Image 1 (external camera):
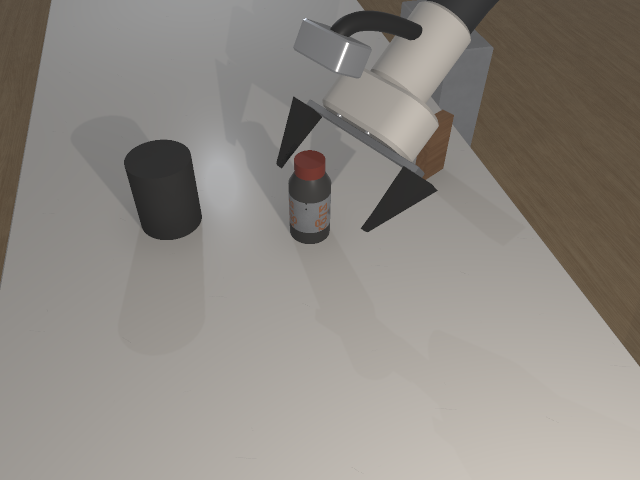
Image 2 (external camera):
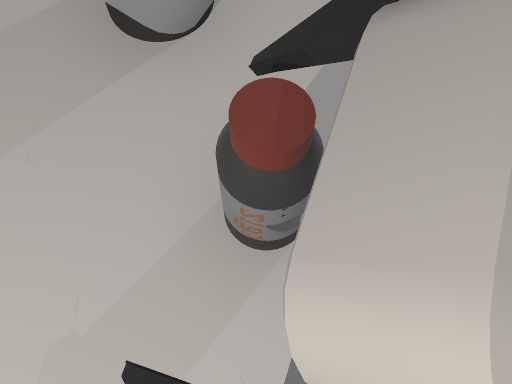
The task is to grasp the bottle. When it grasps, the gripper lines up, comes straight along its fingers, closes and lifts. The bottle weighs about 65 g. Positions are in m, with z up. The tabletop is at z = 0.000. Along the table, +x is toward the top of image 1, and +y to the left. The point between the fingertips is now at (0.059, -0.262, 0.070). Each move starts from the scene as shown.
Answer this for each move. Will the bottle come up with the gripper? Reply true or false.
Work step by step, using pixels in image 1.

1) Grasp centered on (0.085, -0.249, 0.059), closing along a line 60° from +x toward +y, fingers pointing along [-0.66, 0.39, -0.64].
Open fingertips: (255, 169) and (357, 208)
Their height above the table: 0.059 m
Way in: clear.
The fingers overlap it by 0.031 m from their tips.
Width at the pads: 0.038 m
Once gripped, the pads press on it about 10° from head-on.
Weight: about 65 g
Center of mass: (309, 200)
The pads can hold that.
Answer: true

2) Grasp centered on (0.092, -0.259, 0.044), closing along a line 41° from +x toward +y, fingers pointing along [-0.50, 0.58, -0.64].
Open fingertips: (279, 169) and (354, 225)
Their height above the table: 0.044 m
Way in: clear.
The fingers overlap it by 0.023 m from their tips.
Width at the pads: 0.038 m
Once gripped, the pads press on it about 5° from head-on.
Weight: about 65 g
Center of mass: (309, 200)
The pads can hold that.
Answer: true

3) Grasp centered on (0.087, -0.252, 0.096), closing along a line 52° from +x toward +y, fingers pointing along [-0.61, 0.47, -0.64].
Open fingertips: (261, 131) and (358, 177)
Their height above the table: 0.096 m
Way in: clear.
Between the pads: nothing. They close 0.009 m to the side of it.
Answer: false
